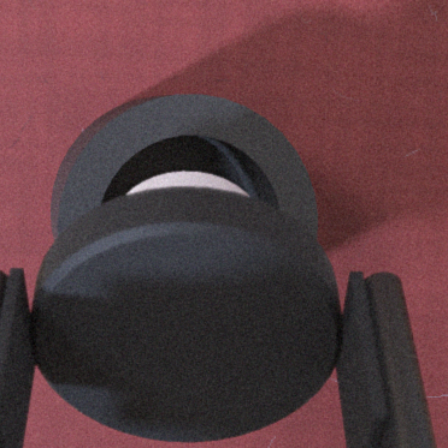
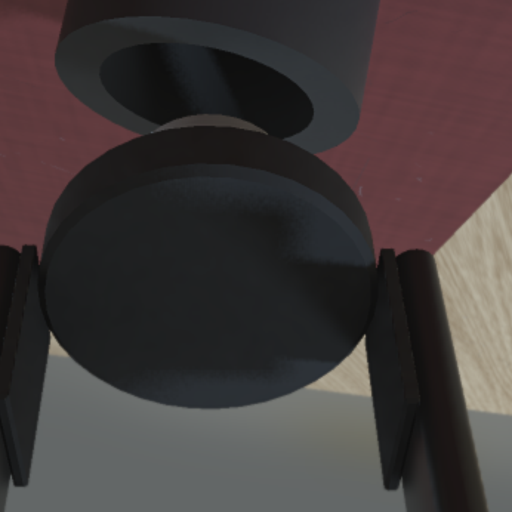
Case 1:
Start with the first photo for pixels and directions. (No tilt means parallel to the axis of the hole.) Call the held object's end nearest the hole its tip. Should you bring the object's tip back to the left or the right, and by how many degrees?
The left, 9°
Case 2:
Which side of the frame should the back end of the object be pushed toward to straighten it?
Right
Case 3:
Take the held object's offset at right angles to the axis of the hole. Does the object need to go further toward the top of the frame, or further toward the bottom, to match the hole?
Further toward the bottom
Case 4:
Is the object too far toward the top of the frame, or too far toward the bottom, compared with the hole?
Too far toward the top
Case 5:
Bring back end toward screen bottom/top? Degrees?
Toward screen top, 32°
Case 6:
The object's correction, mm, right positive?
2.7 mm
